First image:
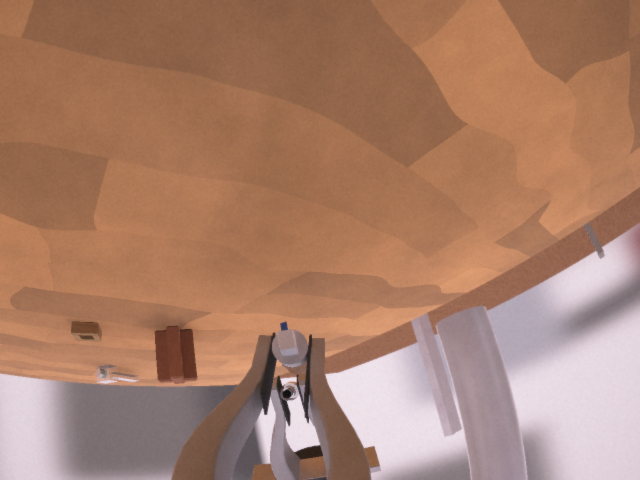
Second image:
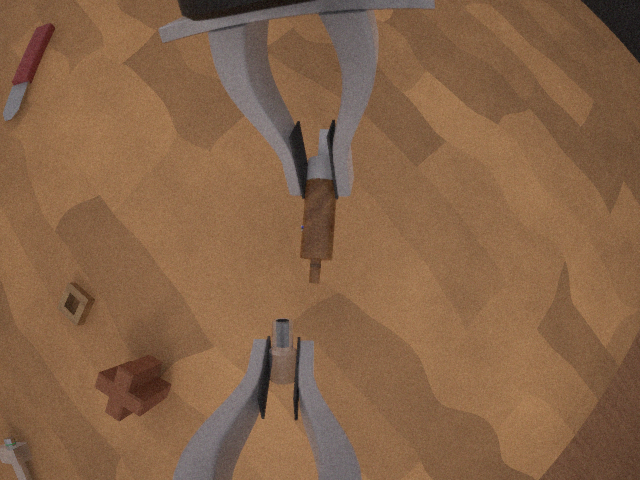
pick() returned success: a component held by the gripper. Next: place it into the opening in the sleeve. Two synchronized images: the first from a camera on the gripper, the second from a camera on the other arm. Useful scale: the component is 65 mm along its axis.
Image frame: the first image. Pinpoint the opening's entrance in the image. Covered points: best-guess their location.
(286, 394)
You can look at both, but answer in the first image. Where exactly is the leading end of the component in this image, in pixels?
(299, 363)
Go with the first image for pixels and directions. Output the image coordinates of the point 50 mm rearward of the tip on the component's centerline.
(290, 347)
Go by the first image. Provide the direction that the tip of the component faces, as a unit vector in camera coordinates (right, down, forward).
[0.01, 0.46, 0.89]
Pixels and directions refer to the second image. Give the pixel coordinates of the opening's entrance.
(282, 320)
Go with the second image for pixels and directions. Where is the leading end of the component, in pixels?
(314, 283)
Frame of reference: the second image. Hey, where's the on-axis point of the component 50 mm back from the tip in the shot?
(323, 163)
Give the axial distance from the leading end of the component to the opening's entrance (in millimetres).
12 mm
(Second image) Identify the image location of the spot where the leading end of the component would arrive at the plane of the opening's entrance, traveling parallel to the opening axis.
(313, 311)
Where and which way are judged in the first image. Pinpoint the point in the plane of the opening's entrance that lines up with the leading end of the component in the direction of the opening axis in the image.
(301, 362)
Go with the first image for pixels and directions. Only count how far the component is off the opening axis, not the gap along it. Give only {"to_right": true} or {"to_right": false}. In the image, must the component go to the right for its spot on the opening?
{"to_right": false}
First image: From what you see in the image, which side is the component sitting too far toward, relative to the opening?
The right
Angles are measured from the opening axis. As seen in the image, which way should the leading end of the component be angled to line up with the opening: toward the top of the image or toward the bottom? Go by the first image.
top
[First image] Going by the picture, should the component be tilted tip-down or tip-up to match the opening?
tip-up
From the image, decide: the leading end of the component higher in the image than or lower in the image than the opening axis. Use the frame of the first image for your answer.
Higher
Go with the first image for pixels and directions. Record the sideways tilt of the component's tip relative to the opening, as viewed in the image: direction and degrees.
Left, 2°
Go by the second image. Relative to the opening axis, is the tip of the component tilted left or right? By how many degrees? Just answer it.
Left, 4°
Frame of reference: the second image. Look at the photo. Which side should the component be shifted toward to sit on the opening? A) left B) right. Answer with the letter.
A
